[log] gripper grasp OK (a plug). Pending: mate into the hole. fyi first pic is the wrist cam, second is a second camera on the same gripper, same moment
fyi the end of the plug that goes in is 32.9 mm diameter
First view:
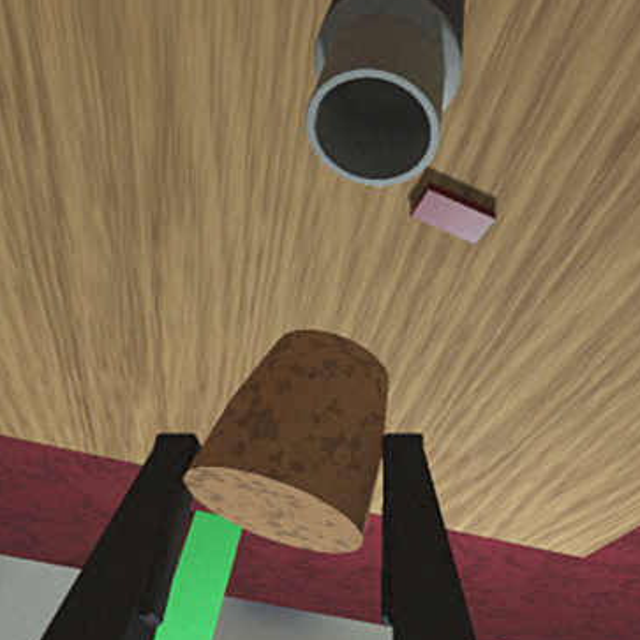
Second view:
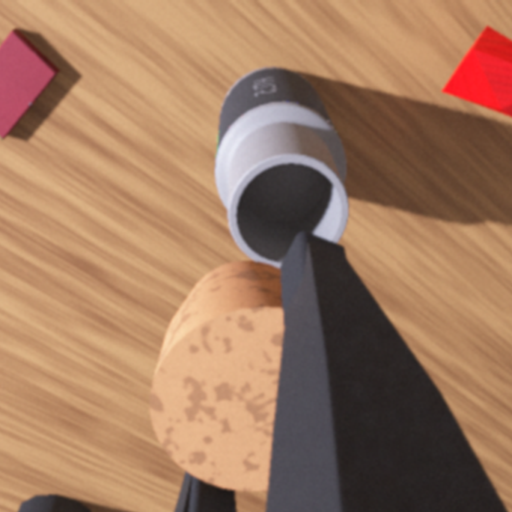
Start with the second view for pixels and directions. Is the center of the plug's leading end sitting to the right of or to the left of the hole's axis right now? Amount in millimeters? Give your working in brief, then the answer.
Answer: Leading end at (247,320), hole at (288,215)
Gap along the axis ≈ 68.7 mm
Pushed straight in, it lands at (243,195)
Its miss has a component of 43.0 px to the left
Scale that way ≈ 3.22 px/mm
Offset = 43.0 / 3.22 = 13.4 mm
Answer: 13.4 mm left
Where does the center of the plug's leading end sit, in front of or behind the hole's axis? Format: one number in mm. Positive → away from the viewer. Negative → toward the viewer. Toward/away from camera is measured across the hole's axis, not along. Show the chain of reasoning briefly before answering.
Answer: The second view: leading end at (247,320), hole at (288,215)
The first view: leading end at (331,367), hole at (372,132)
Let g be the gap along the axis, d the offset away from the second view's camera, and s the offset to the right in the second view
s ≈ -13.4 mm
In the second view it looks 19.3 mm out along the axis: 0.41 g + 0.91 d + 0.08 s = 19.3
In the first view it looks 51.1 mm out along the axis: 0.56 g - 0.56 d - 0.61 s = 51.1
Solving: g = 68.3 mm, d = -8.4 mm
Answer: -8.4
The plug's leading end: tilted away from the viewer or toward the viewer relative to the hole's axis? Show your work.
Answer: If it were straight, the plug would be seen about 34° from end-on
It's seen about 25° from end-on
Its back end leans 34 - 25 = 9° toward the viewer, so its leading end points away from the viewer
Answer: Away
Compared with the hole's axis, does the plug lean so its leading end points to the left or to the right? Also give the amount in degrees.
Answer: 4 deg left
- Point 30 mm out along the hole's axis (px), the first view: (356,200)
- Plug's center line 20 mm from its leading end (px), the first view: (298,449)
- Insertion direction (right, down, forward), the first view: [0.10, -0.73, 0.67]
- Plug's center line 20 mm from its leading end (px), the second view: (254,367)
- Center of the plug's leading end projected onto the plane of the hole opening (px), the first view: (371,177)
